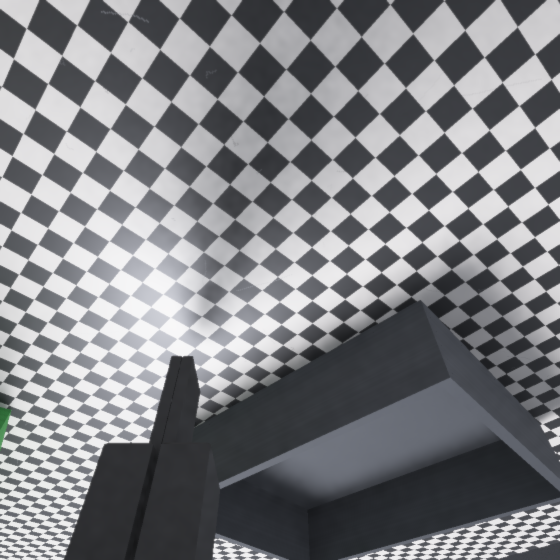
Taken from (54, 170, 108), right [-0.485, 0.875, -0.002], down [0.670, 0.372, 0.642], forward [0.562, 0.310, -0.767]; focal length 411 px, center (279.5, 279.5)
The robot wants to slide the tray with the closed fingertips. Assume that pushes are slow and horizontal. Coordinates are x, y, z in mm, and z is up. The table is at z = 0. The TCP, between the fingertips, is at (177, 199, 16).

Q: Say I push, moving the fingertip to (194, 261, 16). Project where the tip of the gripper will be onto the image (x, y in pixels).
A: (309, 438)

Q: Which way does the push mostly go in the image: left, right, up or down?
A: right

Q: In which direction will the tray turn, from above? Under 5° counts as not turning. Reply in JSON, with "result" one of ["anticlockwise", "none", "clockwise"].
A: {"result": "none"}
